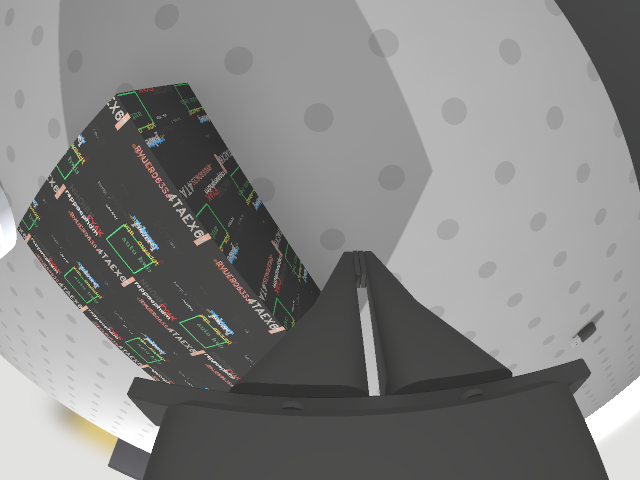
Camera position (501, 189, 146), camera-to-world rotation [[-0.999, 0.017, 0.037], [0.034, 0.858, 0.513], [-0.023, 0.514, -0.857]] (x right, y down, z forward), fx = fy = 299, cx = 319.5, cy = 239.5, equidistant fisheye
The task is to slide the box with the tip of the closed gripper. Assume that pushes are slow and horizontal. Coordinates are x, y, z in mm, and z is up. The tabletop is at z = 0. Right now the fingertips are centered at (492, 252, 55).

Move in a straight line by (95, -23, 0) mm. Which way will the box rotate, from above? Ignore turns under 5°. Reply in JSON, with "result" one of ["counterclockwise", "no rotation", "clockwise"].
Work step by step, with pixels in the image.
The push goes from (357, 257) to (118, 210).
In the image, it goes mostly left.
The center of mass is at (192, 294). Projected to the push's height, it's at (176, 326).
The push's line passes above the center of mass.
Pushing left, above the center of mass, turns it counterclockwise.
Answer: {"result": "counterclockwise"}

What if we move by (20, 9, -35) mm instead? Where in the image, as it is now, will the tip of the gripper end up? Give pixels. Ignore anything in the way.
(309, 232)

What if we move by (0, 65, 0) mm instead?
(351, 361)

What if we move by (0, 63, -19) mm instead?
(349, 331)

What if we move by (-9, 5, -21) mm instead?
(373, 238)

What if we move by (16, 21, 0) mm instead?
(317, 299)

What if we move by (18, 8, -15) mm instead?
(312, 254)
